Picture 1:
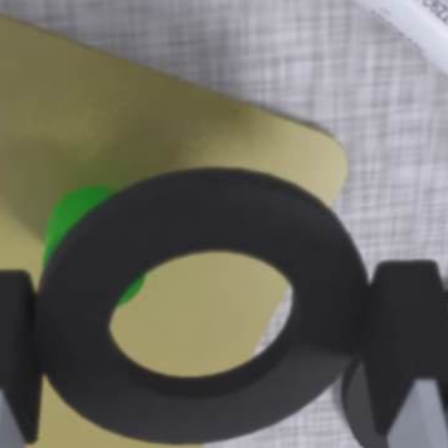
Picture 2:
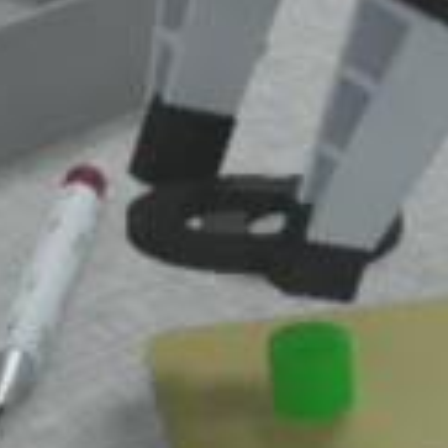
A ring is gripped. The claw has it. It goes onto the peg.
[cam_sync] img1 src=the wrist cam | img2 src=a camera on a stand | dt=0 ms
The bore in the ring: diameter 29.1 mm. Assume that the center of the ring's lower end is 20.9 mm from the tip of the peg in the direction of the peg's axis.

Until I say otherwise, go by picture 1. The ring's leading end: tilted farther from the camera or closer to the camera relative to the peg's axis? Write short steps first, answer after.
If it were straight, the ring would be seen about 35° from end-on
It's seen about 41° from end-on
Its tail end leans 41 - 35 = 6° farther from the camera, so its leading end points closer to the camera
=> Closer
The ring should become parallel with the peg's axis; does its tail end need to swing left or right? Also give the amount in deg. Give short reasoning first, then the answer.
Leading end at (200, 308)
10 mm back along its center line: (211, 352)
If it were straight, that would be at (207, 347)
The difference has a component of 4.0 px right
At about 6.86 px/mm, that's 4.0 / 6.86 = 0.6 mm
Its tail end leans asin(0.6 / 10) = 3° that way, so its leading end points left
=> Left, 3°
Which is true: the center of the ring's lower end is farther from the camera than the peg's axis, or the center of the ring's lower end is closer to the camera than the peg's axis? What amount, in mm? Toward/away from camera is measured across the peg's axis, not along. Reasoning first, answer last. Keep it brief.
Picture 1: leading end at (200, 308), peg at (94, 269)
Picture 2: leading end at (244, 233), peg at (308, 340)
Let g be the gap along the axis, d the offset away from picture 1's camera, and s the offset to the right in picture 1
s ≈ 17.4 mm
In picture 1 it looks 5.5 mm out along the axis: 0.52 g + 0.85 d - 0.1 s = 5.5
In picture 2 it looks 24.5 mm out along the axis: 0.88 g + 0.23 d + 0.41 s = 24.5
Solving: g = 20.8 mm, d = -4.2 mm
=> Closer, 4.2 mm
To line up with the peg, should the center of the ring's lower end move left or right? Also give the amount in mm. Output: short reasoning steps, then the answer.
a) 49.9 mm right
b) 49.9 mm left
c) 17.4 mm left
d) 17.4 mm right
Leading end at (200, 308), peg at (94, 269)
Gap along the axis ≈ 20.9 mm
Pushed straight on, it lands at (189, 243)
Its miss has a component of 96.5 px right
Scale that way ≈ 5.55 px/mm
Offset = 96.5 / 5.55 = 17.4 mm
=> c
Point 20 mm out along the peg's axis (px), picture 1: (91, 334)
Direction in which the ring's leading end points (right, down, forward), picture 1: [-0.13, -0.57, 0.81]
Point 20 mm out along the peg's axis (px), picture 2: (303, 259)
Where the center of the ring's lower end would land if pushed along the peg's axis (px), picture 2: (251, 317)
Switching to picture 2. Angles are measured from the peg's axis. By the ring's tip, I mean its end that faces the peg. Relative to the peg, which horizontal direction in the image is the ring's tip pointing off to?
Left
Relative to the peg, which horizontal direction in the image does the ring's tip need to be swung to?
Right
